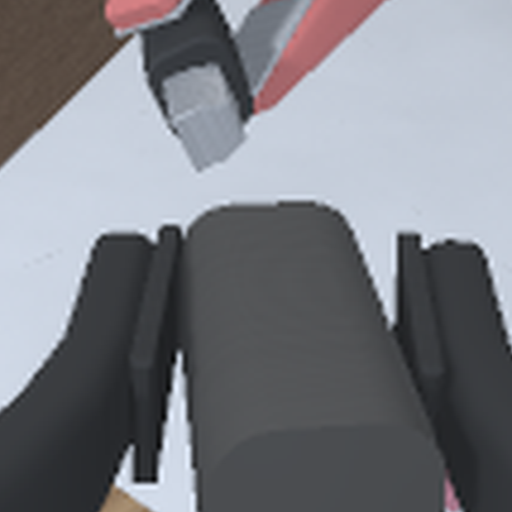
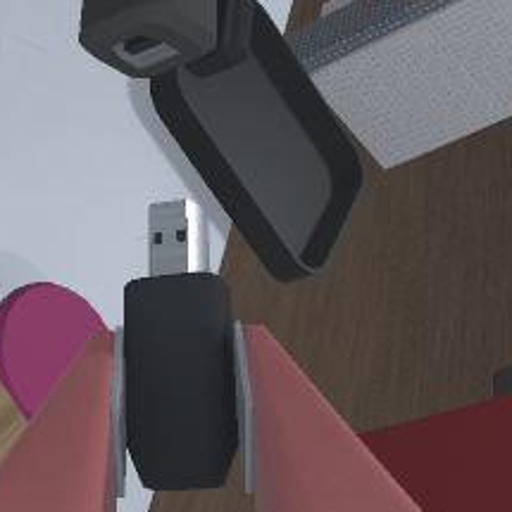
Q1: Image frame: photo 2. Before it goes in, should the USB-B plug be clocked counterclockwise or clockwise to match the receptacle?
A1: counterclockwise
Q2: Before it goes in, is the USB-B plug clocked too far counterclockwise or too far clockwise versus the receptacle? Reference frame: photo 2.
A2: clockwise
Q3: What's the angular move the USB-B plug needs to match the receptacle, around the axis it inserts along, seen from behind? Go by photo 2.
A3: 25 degrees counterclockwise
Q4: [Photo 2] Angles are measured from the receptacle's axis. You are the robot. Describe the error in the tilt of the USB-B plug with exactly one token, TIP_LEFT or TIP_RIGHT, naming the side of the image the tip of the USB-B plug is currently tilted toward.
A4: TIP_LEFT
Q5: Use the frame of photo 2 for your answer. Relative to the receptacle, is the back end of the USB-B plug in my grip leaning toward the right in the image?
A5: Yes
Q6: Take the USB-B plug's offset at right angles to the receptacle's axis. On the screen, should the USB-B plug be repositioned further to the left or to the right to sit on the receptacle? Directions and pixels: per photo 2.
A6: It should be repositioned further to the left.
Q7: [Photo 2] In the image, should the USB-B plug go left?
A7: Yes
